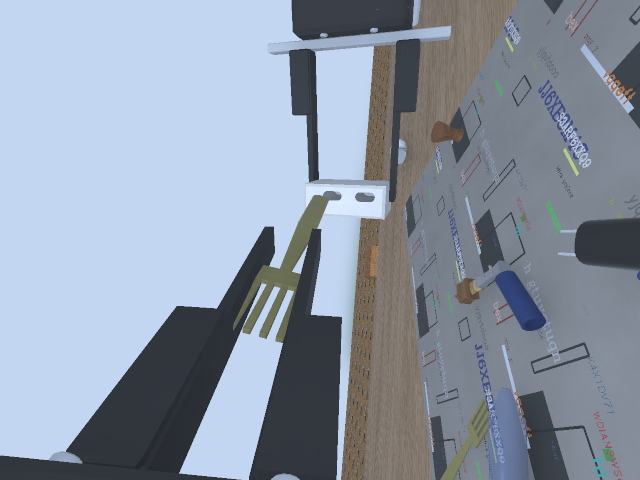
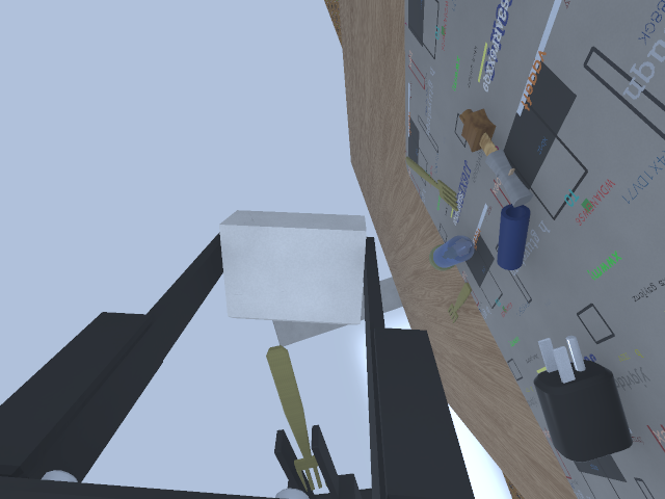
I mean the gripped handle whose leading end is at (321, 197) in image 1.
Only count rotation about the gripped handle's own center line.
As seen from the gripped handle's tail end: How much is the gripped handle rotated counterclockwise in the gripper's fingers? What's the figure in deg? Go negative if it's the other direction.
-10
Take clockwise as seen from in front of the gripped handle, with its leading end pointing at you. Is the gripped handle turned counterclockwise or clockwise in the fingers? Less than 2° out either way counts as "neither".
Counterclockwise
